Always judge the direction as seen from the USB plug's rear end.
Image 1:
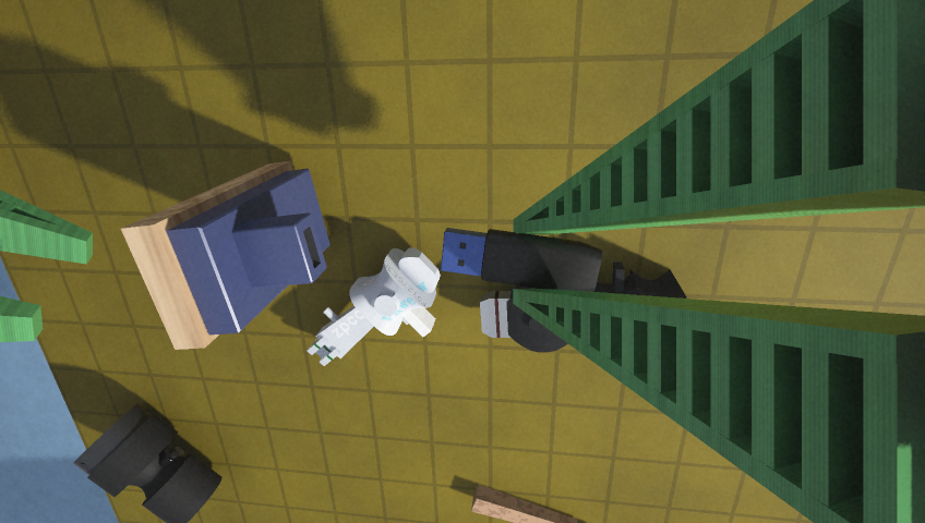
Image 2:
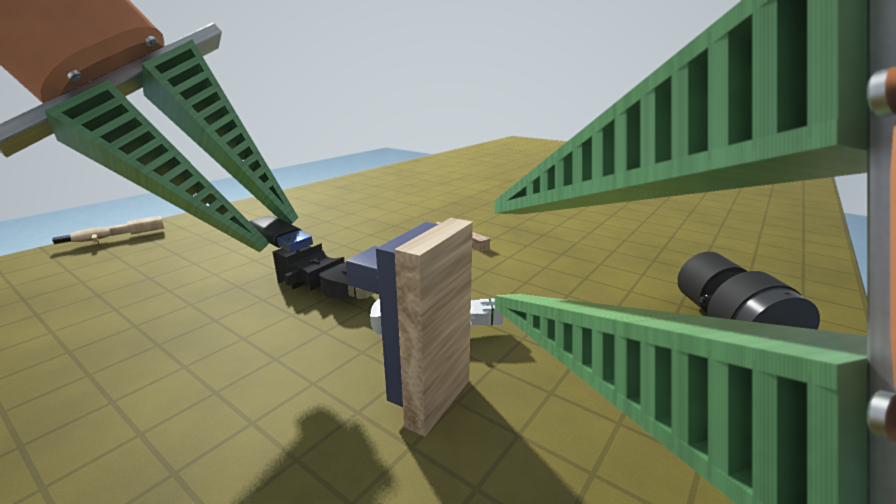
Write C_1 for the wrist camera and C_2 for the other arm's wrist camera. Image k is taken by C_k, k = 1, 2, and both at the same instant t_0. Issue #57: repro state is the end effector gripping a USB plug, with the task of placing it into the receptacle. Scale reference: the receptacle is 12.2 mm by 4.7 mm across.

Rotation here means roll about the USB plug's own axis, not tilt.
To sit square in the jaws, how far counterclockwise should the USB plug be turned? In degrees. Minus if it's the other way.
-21
